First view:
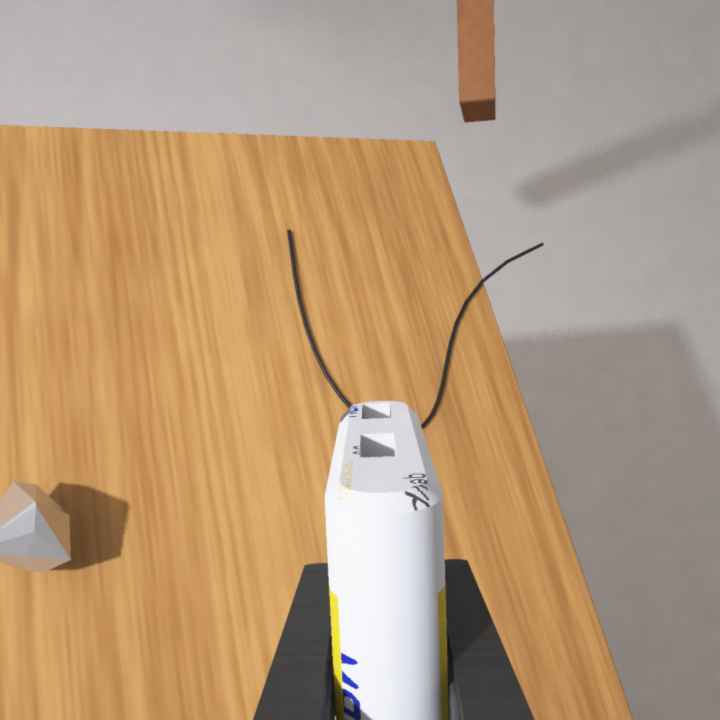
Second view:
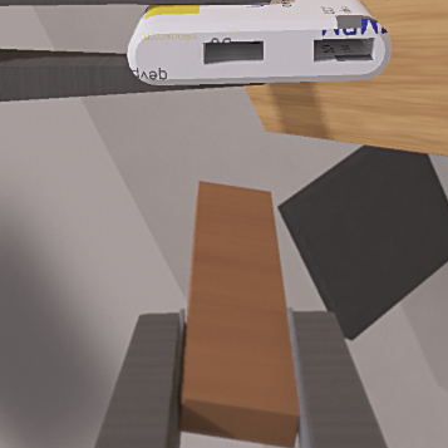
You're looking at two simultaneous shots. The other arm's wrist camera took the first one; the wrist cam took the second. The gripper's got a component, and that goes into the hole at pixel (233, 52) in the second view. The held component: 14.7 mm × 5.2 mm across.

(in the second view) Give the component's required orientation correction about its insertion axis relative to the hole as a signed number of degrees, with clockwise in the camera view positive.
-10°
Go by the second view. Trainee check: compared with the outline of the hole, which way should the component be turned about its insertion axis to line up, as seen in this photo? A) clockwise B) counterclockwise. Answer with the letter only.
B
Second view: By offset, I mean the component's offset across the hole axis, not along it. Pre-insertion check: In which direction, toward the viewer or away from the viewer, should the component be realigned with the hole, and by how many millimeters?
Toward the viewer, 18 mm
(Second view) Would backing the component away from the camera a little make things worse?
Yes
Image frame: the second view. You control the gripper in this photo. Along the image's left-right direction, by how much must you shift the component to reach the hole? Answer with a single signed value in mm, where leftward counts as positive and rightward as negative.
-1 mm
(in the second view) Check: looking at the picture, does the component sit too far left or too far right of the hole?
Too far left
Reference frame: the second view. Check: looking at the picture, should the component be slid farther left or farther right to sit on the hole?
Farther right
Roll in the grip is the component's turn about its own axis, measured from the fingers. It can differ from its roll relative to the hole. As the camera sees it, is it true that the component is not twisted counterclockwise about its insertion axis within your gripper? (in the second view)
Yes
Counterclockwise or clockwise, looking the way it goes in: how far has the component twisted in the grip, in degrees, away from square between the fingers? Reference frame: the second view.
clockwise, 10 degrees
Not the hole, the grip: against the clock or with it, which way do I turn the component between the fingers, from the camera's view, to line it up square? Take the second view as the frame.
against
